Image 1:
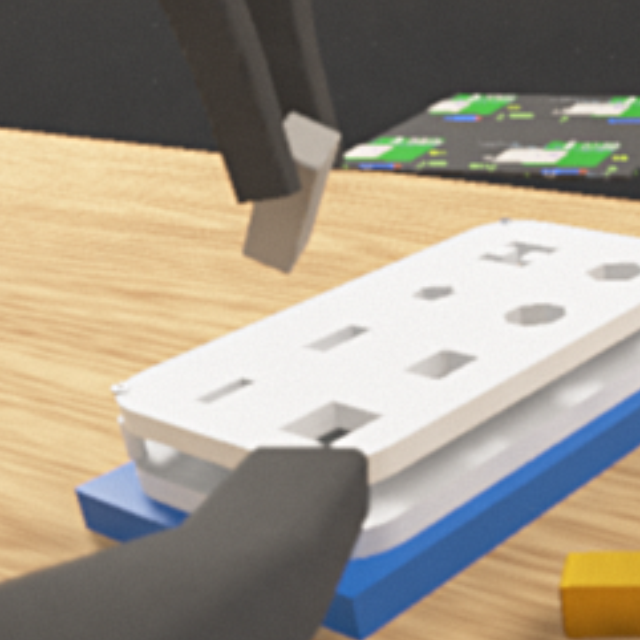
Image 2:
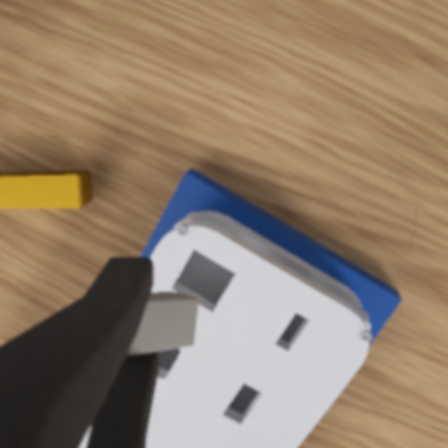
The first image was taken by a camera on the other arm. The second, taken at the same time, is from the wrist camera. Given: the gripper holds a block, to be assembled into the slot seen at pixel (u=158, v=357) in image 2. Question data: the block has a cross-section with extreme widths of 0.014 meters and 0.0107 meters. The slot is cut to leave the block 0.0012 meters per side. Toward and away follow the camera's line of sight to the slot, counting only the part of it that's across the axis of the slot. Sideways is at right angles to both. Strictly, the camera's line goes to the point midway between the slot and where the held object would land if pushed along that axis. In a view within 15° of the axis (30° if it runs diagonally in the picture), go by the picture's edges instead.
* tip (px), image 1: x=276, y=247
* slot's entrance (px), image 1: x=441, y=363
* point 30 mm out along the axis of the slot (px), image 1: x=425, y=249
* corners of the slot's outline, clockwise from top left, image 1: x=399, y=370, x=444, y=347, x=482, y=357, x=438, y=381
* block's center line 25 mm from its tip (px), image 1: x=300, y=157
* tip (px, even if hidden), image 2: x=183, y=318
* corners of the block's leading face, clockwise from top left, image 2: x=173, y=292, x=199, y=298, x=193, y=344, x=168, y=337
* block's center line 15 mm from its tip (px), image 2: x=146, y=321
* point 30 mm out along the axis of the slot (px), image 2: x=136, y=397
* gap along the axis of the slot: 43.8 mm
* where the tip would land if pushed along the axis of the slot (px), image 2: x=210, y=269
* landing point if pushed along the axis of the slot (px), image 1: x=312, y=431

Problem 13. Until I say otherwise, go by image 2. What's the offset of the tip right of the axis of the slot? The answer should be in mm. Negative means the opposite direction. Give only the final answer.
0.7

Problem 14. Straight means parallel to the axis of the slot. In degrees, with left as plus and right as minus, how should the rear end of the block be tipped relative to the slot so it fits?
-33°

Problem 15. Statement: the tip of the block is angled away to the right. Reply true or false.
true

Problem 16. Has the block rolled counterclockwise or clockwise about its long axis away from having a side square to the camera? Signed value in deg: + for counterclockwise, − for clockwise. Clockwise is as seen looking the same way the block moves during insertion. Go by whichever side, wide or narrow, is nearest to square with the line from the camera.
-15

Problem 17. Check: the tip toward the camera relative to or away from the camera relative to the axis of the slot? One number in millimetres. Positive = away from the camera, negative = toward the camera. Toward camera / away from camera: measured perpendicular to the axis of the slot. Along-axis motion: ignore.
-42.9

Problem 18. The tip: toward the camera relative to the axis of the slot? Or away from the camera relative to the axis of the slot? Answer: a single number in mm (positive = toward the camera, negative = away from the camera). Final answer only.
42.9

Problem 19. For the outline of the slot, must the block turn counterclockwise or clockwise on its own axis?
clockwise

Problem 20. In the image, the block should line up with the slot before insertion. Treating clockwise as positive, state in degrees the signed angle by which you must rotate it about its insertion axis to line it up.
+28°

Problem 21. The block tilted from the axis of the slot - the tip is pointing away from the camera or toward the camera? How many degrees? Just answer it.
away, 1 degree

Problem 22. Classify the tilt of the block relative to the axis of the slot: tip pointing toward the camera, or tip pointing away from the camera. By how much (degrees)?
away, 1 degree

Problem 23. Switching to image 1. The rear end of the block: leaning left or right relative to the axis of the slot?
right

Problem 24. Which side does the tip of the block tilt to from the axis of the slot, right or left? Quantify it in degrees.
left, 20 degrees
